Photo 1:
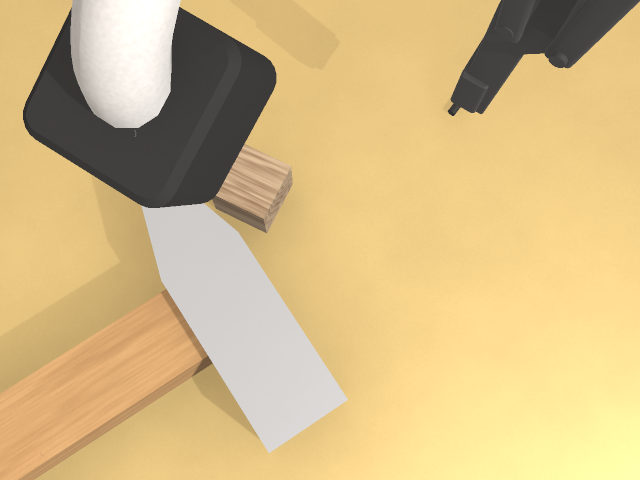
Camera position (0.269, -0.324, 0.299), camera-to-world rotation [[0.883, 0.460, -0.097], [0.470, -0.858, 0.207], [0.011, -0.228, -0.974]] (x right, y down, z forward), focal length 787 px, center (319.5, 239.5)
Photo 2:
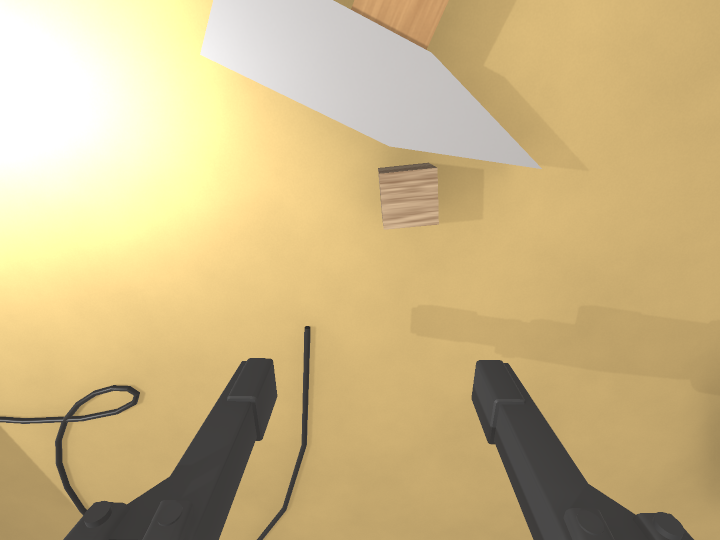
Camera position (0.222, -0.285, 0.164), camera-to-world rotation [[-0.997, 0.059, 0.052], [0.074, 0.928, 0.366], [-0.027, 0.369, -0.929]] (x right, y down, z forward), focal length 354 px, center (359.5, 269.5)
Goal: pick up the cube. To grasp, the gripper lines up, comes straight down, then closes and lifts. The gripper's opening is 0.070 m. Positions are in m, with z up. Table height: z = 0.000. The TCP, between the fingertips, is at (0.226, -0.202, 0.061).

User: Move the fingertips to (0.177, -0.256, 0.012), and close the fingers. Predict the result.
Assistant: A finger hits the cube on the way in.
